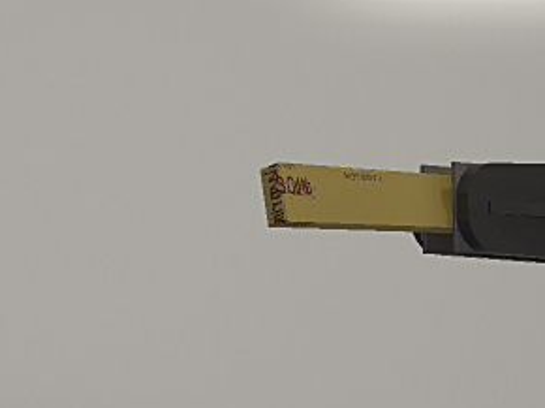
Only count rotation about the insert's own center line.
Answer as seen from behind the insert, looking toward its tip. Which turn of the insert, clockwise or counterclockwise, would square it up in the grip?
counterclockwise
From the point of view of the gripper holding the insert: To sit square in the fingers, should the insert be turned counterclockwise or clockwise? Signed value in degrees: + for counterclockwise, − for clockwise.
+10
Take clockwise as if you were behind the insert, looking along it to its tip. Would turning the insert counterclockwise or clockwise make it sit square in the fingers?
counterclockwise
